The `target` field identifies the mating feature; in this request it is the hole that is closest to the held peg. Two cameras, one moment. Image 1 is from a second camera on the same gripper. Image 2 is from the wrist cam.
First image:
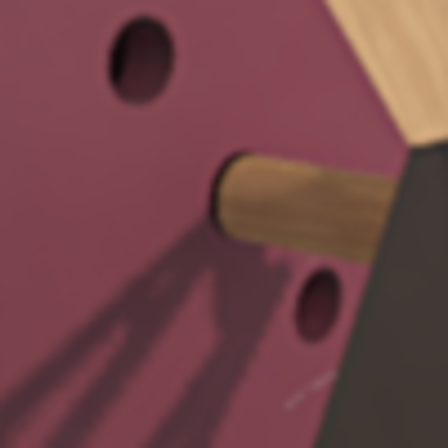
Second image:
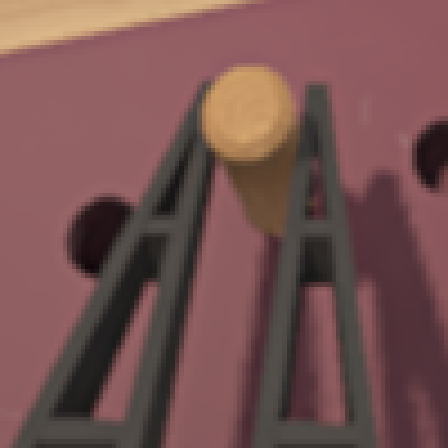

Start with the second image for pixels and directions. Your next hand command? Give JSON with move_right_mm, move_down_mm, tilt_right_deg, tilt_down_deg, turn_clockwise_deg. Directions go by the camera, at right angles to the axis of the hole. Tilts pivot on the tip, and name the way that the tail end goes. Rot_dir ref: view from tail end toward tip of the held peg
{"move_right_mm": 0.0, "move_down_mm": -0.2, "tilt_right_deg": 0, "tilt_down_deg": 0, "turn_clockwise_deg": 0}
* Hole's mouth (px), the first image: (238, 193)
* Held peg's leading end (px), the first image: (238, 195)
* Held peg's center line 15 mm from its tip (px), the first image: (342, 214)
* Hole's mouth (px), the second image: (279, 195)
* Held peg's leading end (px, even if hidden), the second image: (279, 197)
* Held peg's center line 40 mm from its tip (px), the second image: (248, 112)
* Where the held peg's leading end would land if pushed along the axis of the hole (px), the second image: (279, 197)
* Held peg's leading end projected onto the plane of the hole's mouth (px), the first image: (237, 194)

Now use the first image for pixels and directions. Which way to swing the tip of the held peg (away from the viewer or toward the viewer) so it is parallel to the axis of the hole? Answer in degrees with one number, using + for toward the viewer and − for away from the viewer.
0
